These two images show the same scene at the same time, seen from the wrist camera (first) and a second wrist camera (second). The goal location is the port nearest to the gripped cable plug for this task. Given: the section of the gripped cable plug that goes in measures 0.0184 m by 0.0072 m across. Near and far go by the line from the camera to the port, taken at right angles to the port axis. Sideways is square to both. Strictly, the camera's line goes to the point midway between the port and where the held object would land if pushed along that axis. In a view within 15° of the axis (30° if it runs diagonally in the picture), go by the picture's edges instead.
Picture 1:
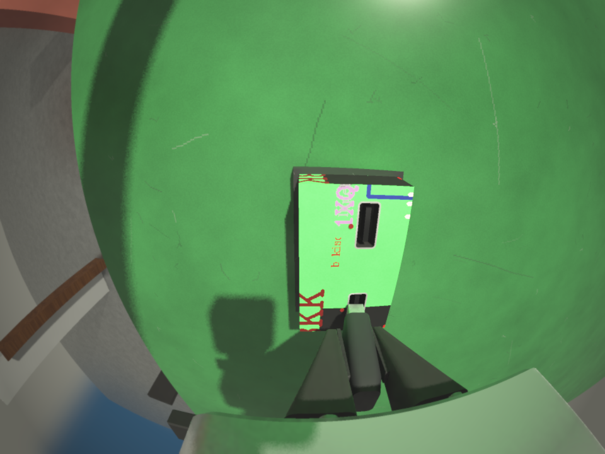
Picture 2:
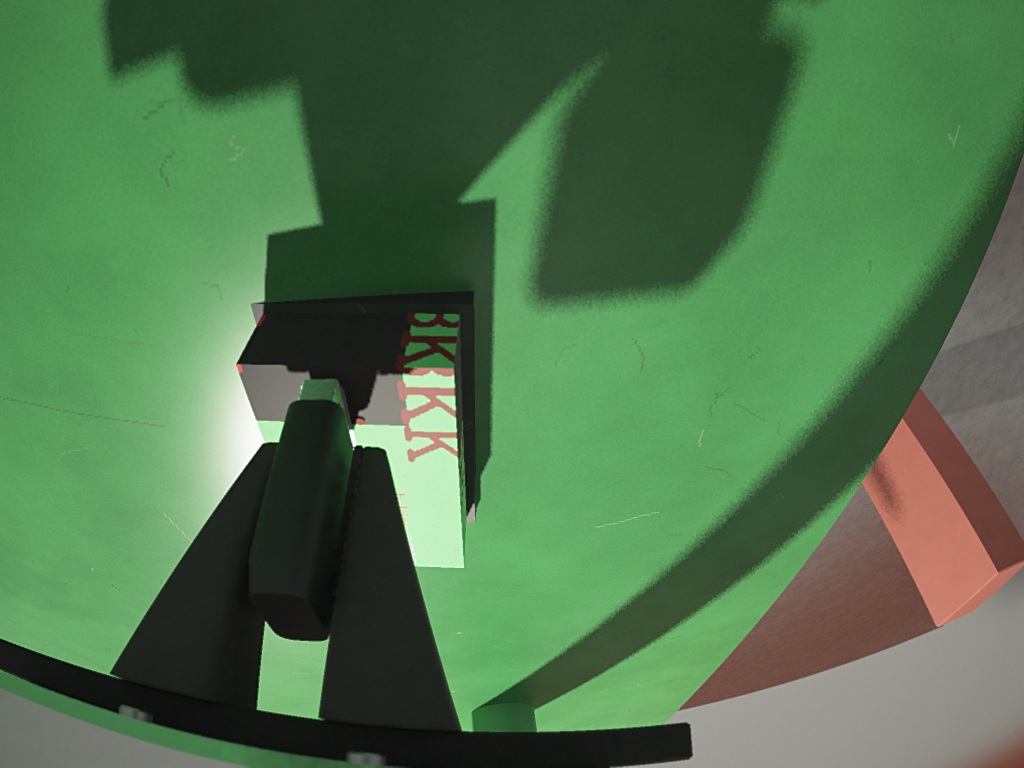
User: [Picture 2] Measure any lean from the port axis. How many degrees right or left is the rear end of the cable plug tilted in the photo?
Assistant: 3.4° right.
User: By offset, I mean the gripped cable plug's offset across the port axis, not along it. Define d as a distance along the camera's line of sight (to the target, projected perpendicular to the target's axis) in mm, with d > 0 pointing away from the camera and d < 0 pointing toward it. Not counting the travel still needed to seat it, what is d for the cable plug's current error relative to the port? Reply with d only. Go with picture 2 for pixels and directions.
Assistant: -4
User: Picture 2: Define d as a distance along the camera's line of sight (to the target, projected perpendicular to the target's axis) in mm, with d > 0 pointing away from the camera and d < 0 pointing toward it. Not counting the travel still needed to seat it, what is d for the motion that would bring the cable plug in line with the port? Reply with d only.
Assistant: 4
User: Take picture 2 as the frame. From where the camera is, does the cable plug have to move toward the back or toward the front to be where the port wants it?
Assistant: back
